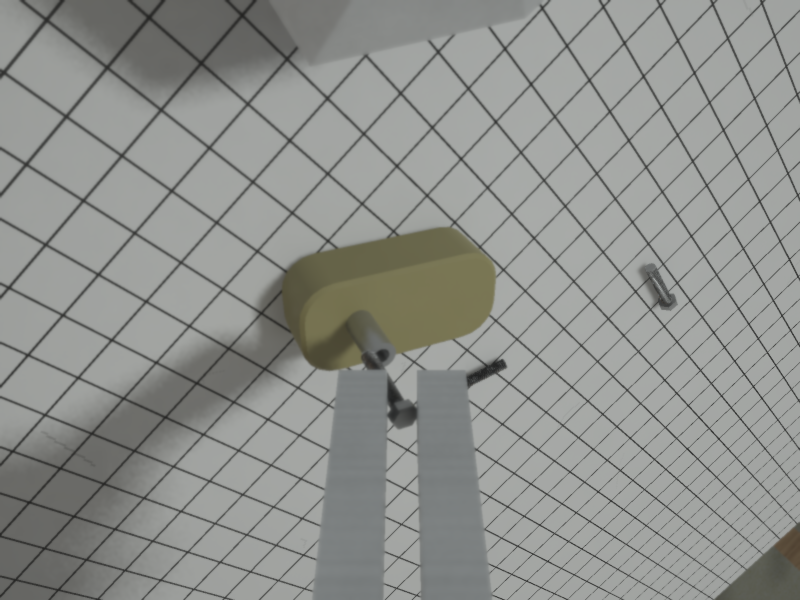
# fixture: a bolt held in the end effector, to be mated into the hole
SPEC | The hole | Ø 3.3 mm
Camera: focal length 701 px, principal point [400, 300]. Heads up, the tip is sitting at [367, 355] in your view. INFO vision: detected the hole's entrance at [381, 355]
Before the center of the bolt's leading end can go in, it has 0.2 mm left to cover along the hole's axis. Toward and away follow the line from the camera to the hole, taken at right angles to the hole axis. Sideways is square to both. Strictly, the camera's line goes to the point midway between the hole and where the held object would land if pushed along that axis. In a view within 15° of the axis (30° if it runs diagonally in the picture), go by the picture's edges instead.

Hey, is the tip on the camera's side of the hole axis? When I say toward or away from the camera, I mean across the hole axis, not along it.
yes

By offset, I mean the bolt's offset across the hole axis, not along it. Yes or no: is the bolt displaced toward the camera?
Yes
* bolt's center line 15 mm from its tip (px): [399, 407]
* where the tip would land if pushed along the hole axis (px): [367, 354]

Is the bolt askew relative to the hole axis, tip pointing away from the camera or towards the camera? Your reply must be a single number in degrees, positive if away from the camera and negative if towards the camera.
-2.4

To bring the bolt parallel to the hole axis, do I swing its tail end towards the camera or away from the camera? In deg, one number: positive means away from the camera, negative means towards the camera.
-2.4

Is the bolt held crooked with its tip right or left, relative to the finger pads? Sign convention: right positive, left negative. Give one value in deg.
-23.5
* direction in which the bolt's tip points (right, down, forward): [-0.40, -0.54, 0.74]
